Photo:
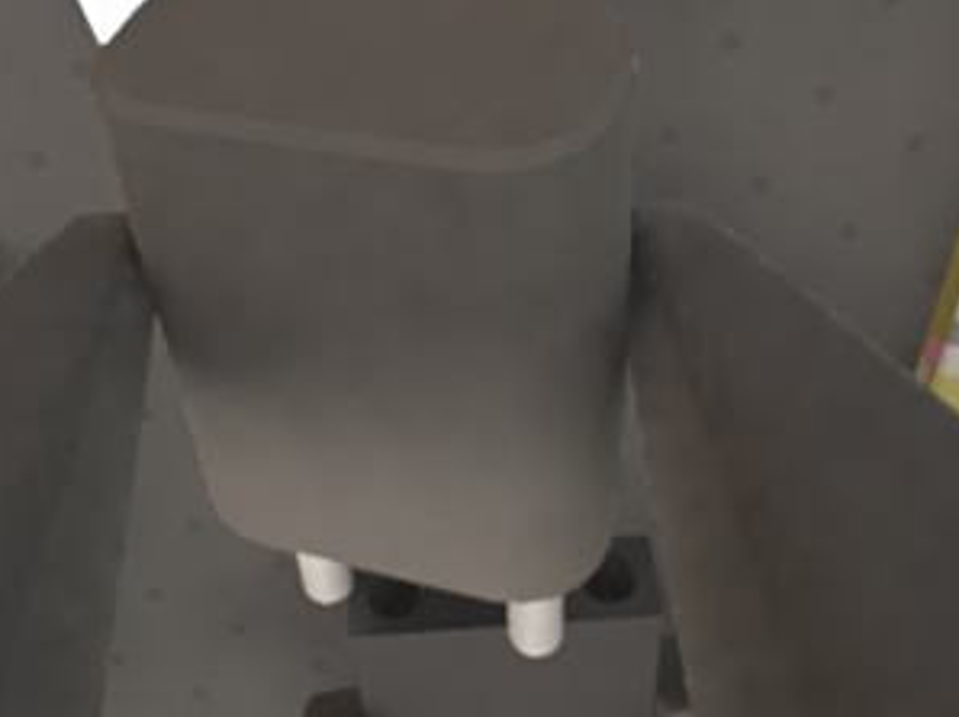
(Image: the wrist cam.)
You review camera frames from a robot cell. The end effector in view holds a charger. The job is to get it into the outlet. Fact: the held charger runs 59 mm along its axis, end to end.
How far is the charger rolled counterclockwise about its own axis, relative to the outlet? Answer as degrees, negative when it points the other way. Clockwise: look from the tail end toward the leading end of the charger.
-20
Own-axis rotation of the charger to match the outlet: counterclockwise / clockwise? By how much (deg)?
20° counterclockwise
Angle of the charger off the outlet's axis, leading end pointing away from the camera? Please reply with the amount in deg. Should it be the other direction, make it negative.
0
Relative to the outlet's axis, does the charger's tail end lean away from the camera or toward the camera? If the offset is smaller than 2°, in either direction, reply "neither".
neither
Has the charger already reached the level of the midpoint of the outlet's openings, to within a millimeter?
Yes
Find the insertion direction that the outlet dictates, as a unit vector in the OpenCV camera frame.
[0.09, 0.75, 0.66]
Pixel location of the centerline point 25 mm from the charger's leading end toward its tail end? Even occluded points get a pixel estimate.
[406, 423]
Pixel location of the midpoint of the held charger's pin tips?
[430, 609]
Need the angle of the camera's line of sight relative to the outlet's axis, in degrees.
34
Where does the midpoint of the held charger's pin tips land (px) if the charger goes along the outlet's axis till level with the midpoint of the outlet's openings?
[430, 610]
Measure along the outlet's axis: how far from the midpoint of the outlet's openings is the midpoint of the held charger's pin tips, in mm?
0.2 mm
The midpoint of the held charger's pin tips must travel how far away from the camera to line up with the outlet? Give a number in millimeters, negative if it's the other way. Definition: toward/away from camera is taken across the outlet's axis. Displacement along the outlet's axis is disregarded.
+1.9
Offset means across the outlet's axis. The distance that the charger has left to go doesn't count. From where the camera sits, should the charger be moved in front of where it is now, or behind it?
behind
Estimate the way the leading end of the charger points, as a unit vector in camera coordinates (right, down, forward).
[0.09, 0.75, 0.66]
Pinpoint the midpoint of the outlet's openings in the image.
[501, 585]
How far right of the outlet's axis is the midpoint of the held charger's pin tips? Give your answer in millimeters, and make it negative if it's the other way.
-6.4
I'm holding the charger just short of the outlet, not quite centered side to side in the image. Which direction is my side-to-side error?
Leftward.
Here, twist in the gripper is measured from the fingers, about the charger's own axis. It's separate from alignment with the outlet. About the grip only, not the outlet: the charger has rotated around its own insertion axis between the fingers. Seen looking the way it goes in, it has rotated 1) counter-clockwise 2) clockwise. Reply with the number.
2
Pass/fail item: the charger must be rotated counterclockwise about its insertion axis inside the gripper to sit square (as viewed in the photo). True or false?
True
